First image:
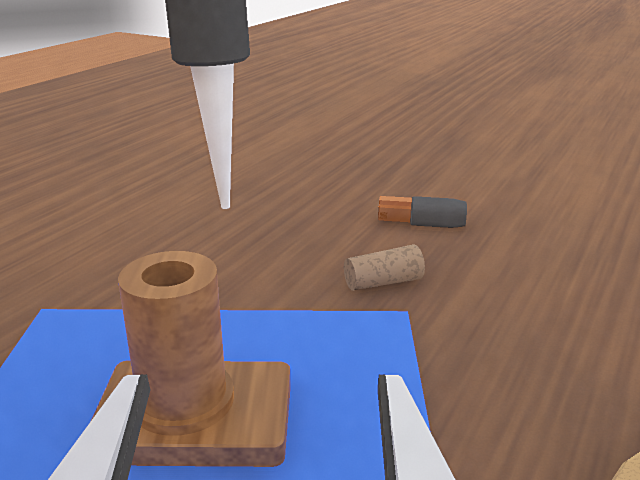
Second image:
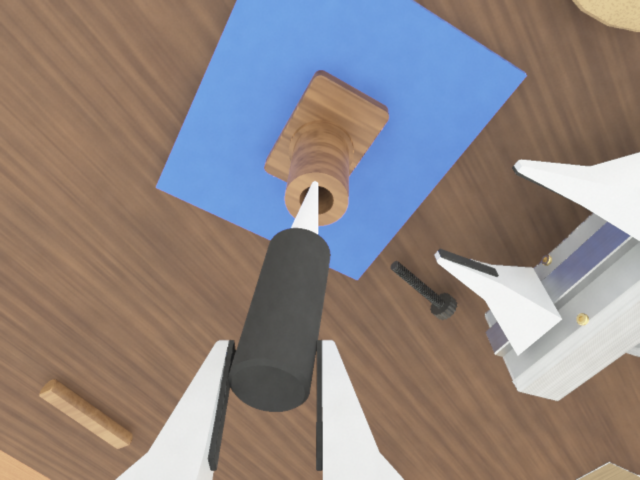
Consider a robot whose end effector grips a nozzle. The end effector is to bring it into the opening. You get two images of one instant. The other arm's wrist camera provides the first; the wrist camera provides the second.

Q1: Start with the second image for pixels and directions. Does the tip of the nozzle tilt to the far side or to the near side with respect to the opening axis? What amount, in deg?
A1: 0°

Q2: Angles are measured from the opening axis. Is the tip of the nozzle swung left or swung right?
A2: It's swung right.

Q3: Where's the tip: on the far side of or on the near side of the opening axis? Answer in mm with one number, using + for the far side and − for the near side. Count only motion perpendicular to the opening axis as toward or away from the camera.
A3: -16

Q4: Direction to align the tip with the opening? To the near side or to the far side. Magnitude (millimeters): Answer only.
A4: 16 mm to the far side
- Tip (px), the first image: [225, 207]
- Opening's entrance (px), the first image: [168, 273]
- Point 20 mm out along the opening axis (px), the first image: [159, 200]
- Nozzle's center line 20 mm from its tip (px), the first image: [218, 129]
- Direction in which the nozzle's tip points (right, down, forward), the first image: [0.03, 0.92, 0.40]
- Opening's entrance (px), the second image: [316, 200]
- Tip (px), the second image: [315, 184]
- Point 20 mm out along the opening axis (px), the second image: [313, 231]
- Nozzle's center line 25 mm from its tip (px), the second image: [305, 227]
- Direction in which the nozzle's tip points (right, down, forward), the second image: [0.11, -0.60, 0.79]
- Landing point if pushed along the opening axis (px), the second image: [317, 162]
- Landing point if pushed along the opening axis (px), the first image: [229, 259]
